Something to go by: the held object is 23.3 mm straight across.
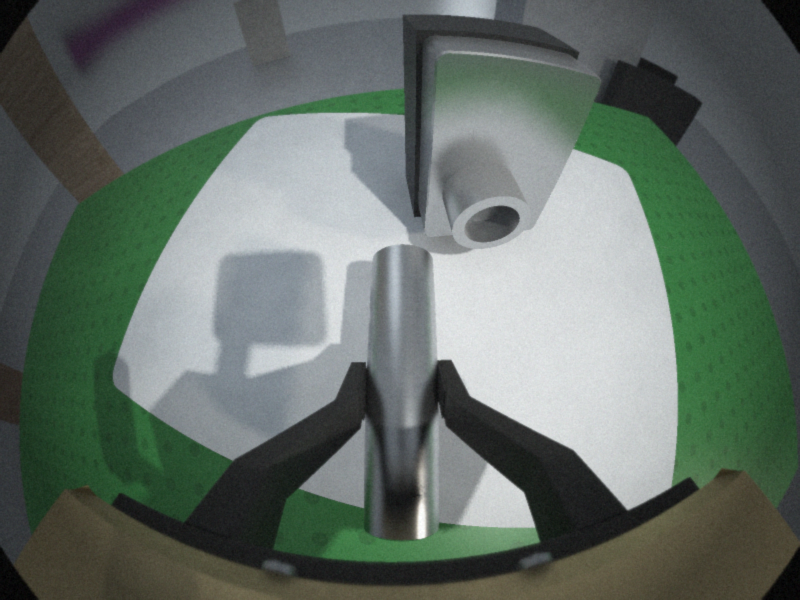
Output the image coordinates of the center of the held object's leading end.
(402, 261)
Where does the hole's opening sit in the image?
(492, 225)
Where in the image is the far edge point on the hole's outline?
(492, 241)
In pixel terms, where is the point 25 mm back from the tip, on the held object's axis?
(402, 323)
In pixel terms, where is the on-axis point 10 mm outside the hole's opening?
(499, 244)
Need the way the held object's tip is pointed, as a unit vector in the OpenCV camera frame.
[0.01, -0.91, 0.42]
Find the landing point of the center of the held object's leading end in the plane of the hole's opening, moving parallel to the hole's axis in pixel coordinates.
(398, 234)
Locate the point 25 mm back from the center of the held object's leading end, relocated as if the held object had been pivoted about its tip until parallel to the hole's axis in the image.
(411, 322)
